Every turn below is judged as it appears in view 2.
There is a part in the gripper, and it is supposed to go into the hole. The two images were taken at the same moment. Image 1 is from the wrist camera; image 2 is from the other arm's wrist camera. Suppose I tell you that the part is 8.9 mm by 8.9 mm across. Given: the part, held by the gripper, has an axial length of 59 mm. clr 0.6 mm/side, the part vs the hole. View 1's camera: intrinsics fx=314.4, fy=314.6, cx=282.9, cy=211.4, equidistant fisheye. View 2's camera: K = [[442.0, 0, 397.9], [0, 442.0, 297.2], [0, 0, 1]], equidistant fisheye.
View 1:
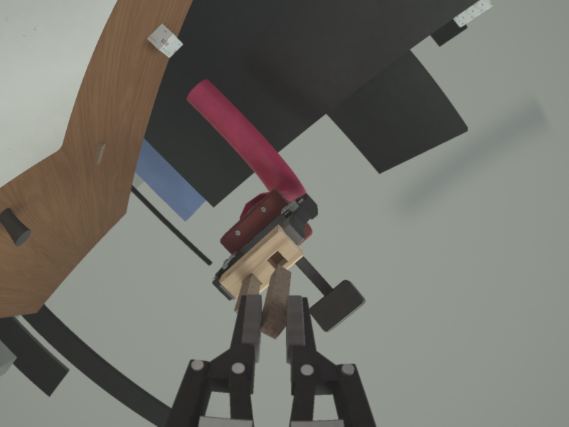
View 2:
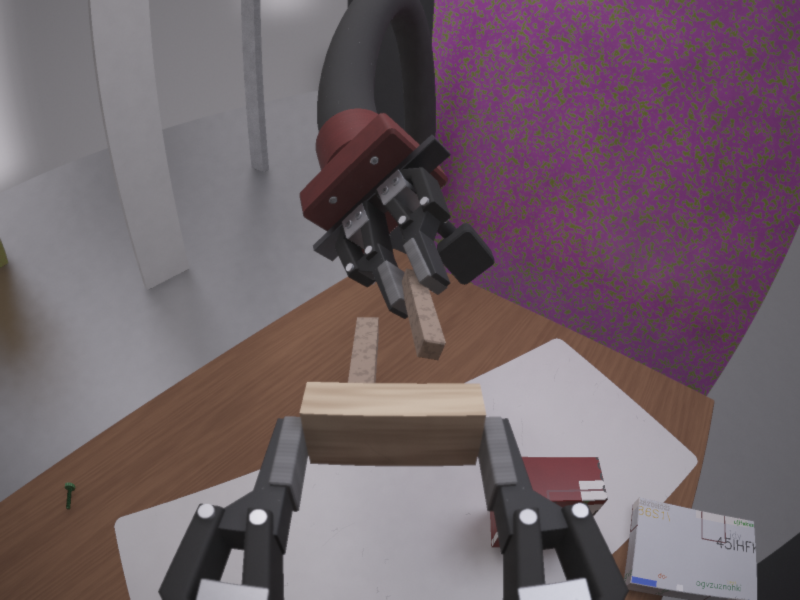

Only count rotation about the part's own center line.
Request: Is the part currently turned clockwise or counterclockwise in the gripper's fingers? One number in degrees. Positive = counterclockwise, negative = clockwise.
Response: 29.5
